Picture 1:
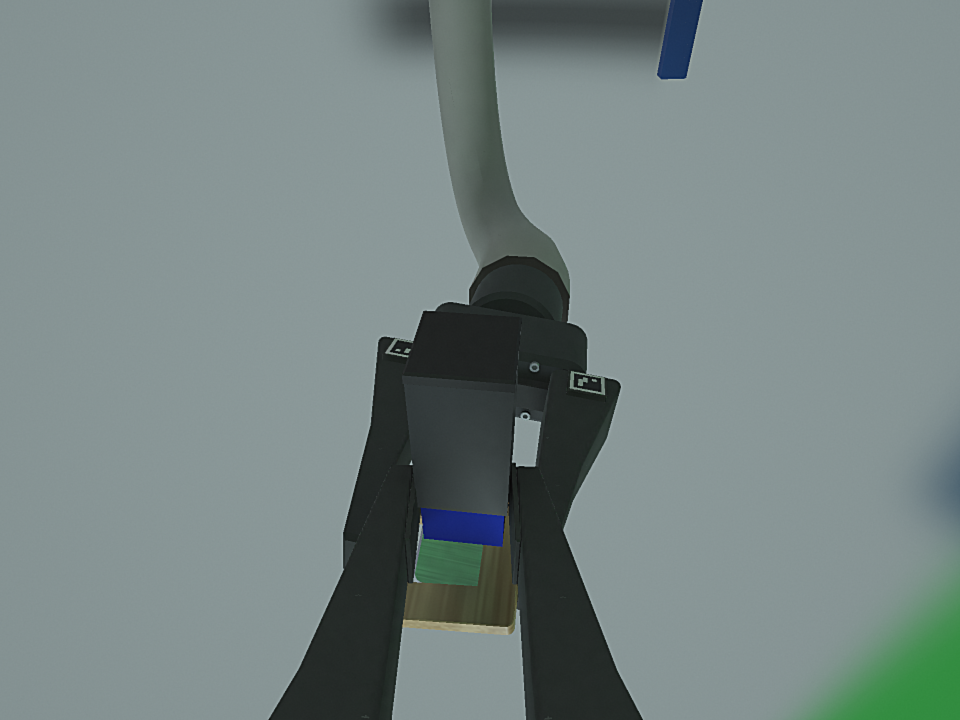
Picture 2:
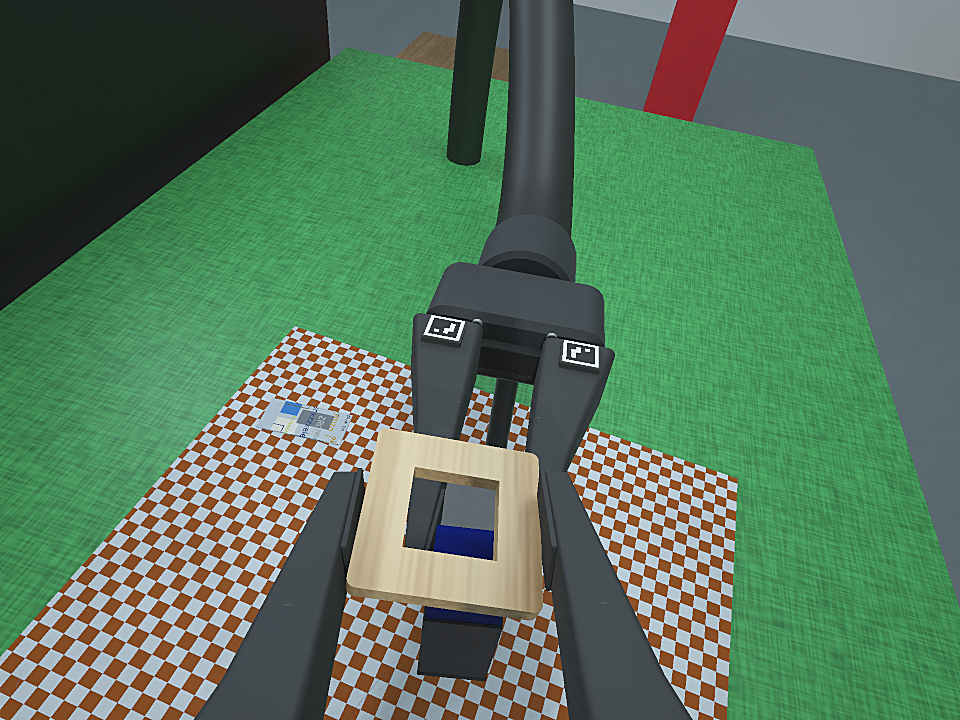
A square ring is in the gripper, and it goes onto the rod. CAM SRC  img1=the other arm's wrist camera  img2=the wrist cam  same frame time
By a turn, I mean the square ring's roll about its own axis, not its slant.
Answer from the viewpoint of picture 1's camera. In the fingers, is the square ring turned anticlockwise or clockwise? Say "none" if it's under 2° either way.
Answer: Anticlockwise
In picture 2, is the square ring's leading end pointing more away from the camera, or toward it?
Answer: Away
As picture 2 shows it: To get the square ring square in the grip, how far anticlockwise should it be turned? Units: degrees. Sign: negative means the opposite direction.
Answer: 4
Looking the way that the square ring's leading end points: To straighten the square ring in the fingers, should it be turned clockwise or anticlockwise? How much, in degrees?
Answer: 4° anticlockwise
